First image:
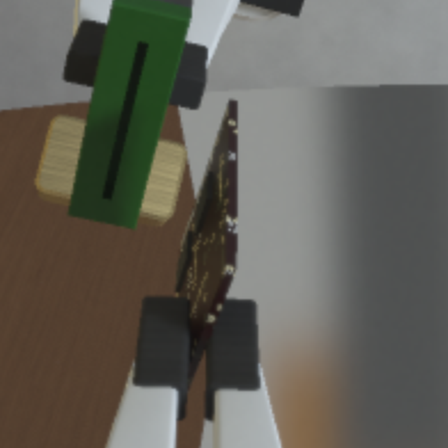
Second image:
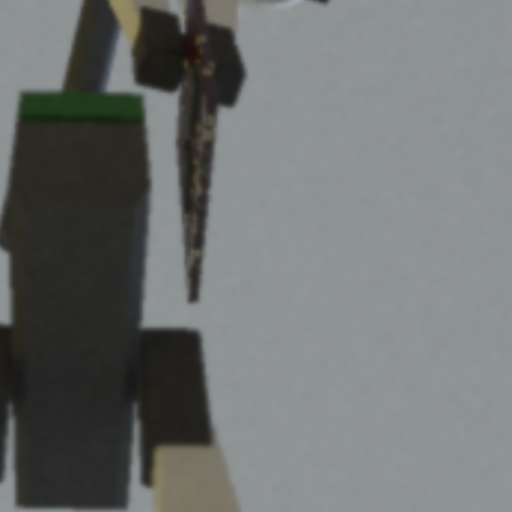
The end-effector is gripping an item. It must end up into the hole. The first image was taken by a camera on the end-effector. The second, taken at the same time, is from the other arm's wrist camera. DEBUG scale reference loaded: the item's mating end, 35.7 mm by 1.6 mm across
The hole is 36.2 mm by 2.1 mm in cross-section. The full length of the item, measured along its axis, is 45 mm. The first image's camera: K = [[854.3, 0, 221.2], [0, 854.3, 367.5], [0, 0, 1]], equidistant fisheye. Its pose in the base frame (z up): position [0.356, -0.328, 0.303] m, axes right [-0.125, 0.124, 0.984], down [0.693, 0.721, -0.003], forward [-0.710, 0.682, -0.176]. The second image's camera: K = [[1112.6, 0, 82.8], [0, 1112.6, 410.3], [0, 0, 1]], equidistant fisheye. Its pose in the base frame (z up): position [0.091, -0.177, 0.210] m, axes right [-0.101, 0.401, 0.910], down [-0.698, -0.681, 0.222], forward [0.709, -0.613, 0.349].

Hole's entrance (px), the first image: (123, 124)
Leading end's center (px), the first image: (207, 177)
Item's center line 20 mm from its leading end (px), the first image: (203, 245)
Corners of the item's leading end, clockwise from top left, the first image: (229, 98), (238, 100), (188, 246), (180, 245)
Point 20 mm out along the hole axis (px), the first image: (112, 175)
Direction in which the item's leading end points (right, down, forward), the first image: [0.02, -0.75, 0.66]
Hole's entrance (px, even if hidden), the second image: (77, 257)
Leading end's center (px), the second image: (202, 209)
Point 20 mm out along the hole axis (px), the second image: (79, 182)
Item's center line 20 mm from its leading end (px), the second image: (195, 133)
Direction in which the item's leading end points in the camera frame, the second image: [-0.02, 0.73, -0.68]
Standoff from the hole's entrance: 11.3 mm
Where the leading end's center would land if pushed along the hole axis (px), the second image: (209, 253)
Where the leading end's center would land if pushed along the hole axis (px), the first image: (208, 148)
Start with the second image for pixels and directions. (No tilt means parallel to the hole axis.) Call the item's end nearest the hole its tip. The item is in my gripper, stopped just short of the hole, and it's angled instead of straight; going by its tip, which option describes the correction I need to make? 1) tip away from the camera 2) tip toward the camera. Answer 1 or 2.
2
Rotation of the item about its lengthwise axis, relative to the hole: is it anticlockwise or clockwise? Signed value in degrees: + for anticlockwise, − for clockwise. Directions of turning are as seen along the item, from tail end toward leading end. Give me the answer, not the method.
-1
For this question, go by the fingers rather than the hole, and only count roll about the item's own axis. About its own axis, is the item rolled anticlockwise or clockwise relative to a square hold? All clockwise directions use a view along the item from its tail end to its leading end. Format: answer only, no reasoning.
Clockwise
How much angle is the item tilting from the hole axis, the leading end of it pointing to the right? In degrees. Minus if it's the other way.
-1
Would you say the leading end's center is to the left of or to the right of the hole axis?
Right
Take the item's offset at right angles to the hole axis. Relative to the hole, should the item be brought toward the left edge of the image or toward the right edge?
It should be brought toward the left edge.
